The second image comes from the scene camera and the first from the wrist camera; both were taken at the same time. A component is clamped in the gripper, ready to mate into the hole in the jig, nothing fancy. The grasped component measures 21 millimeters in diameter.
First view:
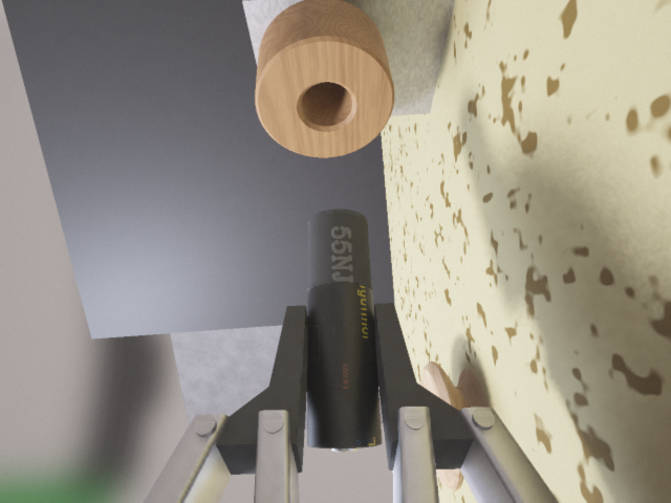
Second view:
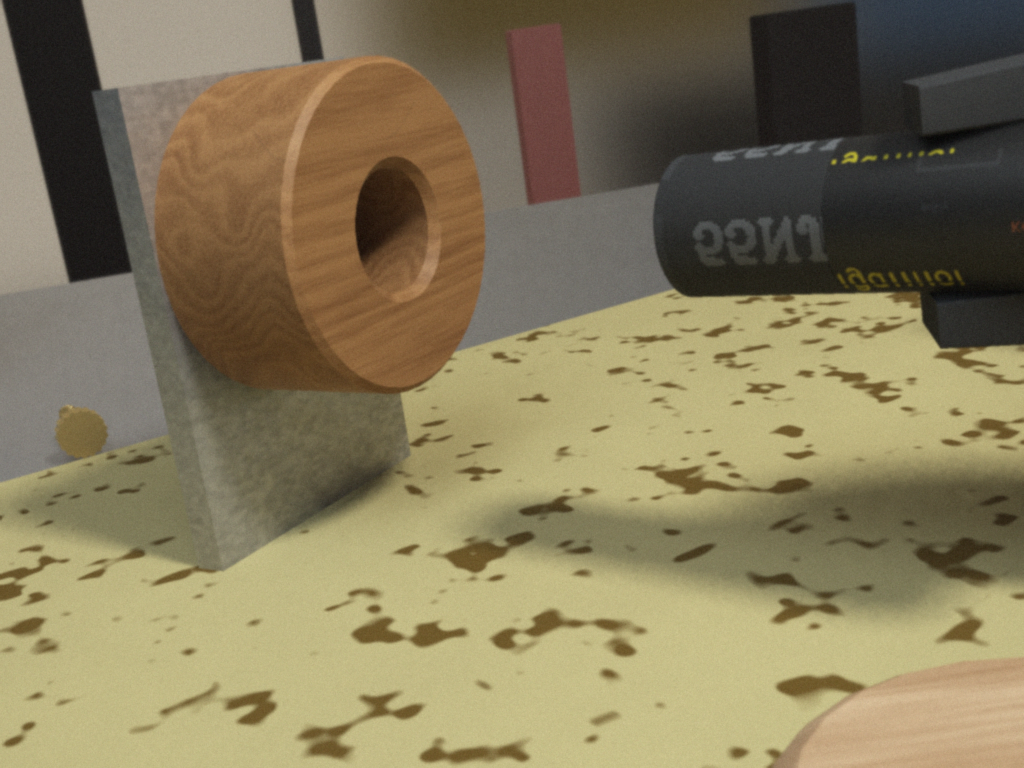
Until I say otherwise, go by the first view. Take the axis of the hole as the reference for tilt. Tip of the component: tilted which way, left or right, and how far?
2.6° to the right
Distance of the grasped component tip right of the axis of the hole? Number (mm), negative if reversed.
+0.7
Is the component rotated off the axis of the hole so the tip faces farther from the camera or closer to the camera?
Closer
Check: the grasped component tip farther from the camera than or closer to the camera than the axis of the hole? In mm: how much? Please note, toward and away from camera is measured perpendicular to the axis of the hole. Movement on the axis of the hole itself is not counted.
4.9 mm farther
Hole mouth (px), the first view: (326, 108)
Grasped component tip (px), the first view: (337, 223)
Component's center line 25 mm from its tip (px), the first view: (340, 290)
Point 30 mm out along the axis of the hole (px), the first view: (330, 159)
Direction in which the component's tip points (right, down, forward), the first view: [-0.02, -0.92, 0.40]
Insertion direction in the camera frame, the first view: [-0.06, -0.85, 0.52]
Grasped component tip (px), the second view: (689, 226)
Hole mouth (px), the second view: (400, 229)
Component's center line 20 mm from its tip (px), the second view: (814, 218)
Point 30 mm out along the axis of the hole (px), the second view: (549, 222)
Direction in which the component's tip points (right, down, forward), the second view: [-0.78, -0.02, 0.63]
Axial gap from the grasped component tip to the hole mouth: 56.3 mm
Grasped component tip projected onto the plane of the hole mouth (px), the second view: (384, 240)
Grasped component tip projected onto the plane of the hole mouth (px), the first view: (329, 117)
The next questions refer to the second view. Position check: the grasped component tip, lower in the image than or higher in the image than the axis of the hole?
Lower
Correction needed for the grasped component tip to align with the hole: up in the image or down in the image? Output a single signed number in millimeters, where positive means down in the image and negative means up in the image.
-1.7
